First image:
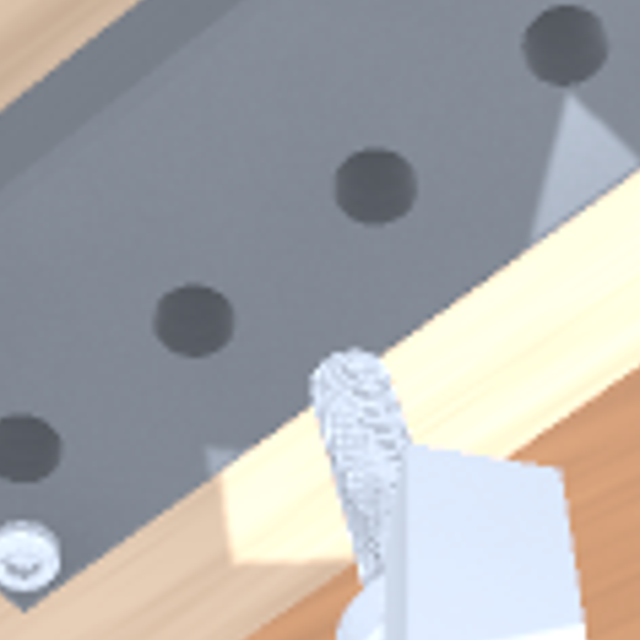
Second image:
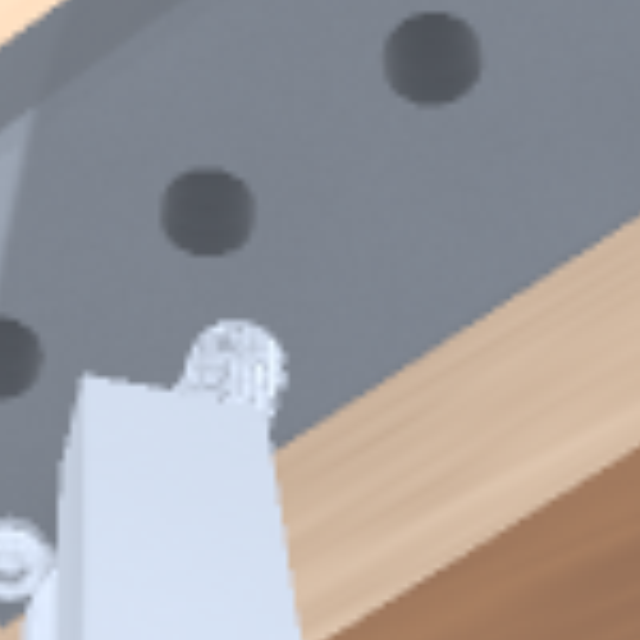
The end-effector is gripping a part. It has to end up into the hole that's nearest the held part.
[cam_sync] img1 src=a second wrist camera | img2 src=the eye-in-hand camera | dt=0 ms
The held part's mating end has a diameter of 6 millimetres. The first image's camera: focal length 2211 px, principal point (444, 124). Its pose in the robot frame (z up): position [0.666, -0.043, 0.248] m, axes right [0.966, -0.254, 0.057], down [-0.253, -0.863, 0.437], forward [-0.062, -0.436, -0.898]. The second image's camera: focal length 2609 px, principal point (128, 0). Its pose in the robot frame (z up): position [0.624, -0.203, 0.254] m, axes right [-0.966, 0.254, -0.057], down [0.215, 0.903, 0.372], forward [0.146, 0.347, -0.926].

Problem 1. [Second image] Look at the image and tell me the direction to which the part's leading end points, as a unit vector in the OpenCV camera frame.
[0.21, -0.34, 0.92]
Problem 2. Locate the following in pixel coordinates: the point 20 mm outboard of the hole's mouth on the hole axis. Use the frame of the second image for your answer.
(198, 354)
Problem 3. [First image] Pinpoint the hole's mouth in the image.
(375, 187)
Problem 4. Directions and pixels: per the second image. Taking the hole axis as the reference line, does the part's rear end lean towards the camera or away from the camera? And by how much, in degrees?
Can't tell exactly from this view: probably between 9° towards and 21° away. A closer look or another angle would help.
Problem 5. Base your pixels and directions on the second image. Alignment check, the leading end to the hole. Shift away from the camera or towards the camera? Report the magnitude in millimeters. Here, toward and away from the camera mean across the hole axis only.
2.6 mm away
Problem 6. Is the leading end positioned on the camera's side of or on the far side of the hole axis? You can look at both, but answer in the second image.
camera's side
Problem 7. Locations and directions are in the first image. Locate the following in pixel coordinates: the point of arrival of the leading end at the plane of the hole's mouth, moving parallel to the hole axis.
(343, 215)
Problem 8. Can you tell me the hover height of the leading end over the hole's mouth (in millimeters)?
25.3
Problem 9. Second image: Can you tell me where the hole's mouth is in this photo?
(207, 213)
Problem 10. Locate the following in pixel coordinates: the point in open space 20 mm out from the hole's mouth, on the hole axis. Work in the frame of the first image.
(383, 314)
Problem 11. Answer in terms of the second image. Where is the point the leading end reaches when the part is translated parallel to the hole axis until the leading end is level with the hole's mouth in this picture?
(245, 181)
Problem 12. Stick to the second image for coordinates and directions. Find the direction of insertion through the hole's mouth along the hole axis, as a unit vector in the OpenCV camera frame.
[0.06, -0.37, 0.93]
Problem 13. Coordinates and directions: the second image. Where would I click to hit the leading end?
(239, 363)
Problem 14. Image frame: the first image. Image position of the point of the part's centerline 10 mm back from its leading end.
(375, 466)
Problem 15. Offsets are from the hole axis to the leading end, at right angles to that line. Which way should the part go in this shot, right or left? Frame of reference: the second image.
It should go left.
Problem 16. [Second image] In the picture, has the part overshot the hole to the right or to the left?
It has overshot to the right.
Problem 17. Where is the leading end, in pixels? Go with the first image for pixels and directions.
(349, 383)
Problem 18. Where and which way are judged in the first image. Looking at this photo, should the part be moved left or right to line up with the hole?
It should be moved right.
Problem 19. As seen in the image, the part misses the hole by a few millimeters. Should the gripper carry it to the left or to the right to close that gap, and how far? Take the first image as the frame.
To the right, 2.7 mm
